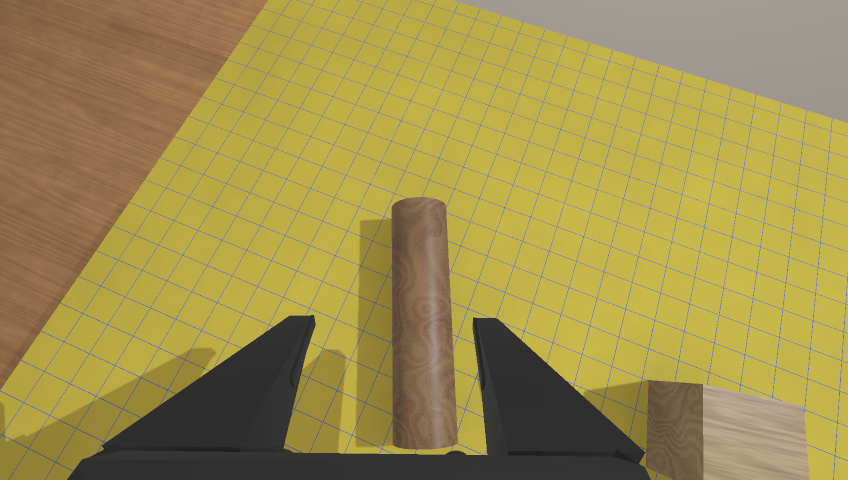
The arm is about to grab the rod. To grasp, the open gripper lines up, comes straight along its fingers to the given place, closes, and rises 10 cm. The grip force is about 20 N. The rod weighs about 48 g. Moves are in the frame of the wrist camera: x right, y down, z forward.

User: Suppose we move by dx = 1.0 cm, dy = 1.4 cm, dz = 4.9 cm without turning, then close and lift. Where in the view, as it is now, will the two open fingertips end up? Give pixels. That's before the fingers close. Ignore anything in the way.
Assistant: [364, 327] and [481, 328]

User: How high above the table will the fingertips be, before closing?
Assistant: 2.1 cm

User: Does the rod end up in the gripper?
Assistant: Yes

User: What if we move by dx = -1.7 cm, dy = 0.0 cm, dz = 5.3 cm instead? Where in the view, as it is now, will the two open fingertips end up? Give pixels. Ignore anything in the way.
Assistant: [310, 297] and [423, 298]

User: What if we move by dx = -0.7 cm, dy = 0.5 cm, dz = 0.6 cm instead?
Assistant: [299, 330] and [450, 332]
